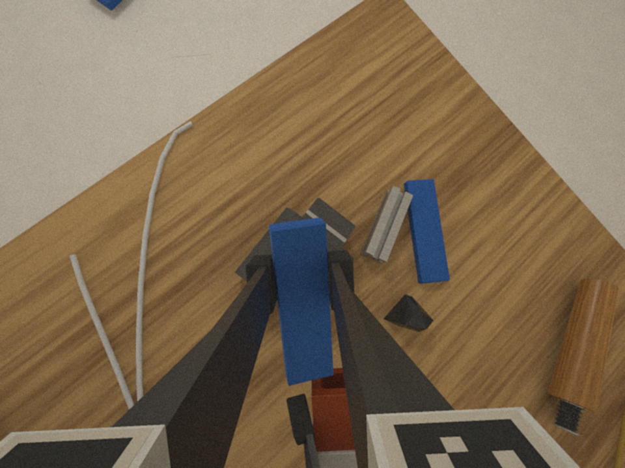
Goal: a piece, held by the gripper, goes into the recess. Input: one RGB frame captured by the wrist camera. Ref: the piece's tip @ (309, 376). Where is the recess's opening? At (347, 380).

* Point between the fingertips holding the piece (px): (302, 275)
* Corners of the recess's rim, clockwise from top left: (320, 374), (372, 371), (376, 386), (321, 389)
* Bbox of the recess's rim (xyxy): [320, 371, 376, 389]
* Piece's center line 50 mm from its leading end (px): (301, 276)
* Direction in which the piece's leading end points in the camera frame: [0.06, 0.93, 0.36]
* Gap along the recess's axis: 0.5 cm
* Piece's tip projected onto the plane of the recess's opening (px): (310, 386)
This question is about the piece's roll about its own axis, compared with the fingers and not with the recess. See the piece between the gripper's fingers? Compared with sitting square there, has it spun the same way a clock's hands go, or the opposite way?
It has spun the opposite way to a clock's hands, by 14°.
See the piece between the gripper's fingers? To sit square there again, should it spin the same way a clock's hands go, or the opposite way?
It should spin the same way as a clock's hands, by 14°.
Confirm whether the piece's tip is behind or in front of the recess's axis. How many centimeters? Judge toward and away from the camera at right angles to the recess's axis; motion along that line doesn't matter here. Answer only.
In front, 0.3 cm
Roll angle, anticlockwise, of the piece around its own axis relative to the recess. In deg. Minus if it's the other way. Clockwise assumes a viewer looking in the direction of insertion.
14
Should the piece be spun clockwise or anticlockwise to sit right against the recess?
clockwise
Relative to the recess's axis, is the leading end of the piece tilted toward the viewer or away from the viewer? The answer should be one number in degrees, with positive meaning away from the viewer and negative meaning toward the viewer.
7
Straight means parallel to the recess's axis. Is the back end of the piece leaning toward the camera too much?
Yes
